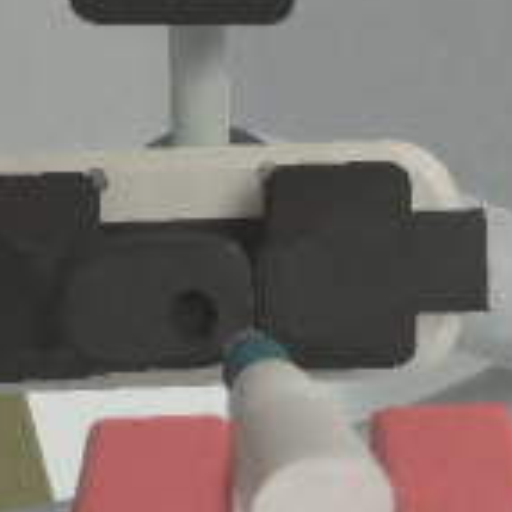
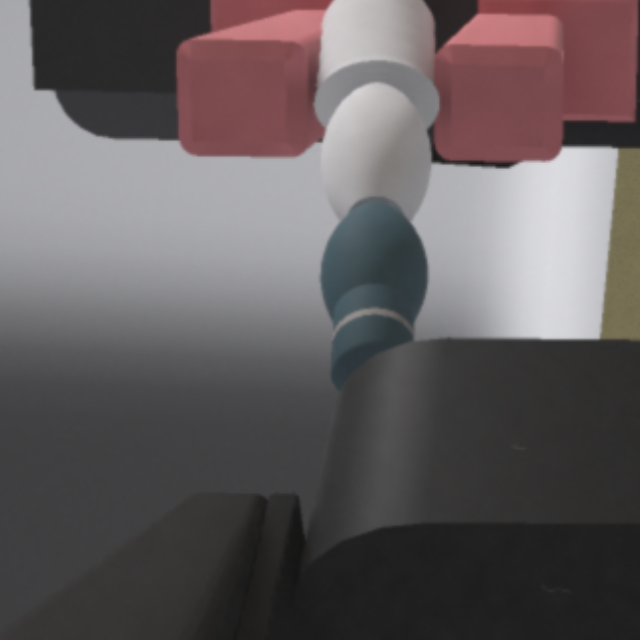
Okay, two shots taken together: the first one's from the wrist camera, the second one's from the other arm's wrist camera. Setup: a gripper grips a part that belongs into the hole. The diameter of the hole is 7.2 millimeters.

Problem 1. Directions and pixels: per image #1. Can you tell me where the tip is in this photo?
(247, 350)

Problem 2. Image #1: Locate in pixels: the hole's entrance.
(191, 316)

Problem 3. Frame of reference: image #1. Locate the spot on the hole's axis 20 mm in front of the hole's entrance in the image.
(180, 337)

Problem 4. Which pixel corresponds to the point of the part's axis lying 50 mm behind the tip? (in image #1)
(300, 466)

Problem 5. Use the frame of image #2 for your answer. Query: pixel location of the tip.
(373, 375)

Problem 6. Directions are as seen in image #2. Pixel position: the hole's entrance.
(471, 441)

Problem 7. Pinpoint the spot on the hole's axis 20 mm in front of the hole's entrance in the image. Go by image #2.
(487, 254)

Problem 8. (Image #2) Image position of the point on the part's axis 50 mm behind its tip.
(378, 67)

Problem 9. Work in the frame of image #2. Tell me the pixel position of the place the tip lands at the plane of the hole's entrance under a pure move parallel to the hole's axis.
(354, 476)

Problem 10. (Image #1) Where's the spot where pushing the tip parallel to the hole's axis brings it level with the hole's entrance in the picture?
(248, 339)

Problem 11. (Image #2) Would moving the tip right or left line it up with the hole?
Right

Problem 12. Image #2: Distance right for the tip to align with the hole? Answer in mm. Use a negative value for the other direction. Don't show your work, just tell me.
7.4

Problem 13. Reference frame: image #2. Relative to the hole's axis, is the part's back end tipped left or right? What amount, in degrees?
Left, 6.3°

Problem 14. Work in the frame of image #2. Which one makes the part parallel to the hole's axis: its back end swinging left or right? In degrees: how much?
Right, 6.3°

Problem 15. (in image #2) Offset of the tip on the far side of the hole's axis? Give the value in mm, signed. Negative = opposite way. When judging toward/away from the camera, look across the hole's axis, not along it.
4.6

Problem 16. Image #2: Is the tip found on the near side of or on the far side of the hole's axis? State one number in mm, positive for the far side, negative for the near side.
4.6

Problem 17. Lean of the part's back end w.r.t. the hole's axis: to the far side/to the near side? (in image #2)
Far side

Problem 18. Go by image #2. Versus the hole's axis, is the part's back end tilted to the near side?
No

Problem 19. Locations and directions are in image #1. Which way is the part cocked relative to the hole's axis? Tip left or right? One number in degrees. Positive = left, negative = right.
6.9

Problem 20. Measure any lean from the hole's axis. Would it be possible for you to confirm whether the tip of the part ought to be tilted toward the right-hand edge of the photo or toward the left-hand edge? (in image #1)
It ought to be tilted toward the right-hand edge.
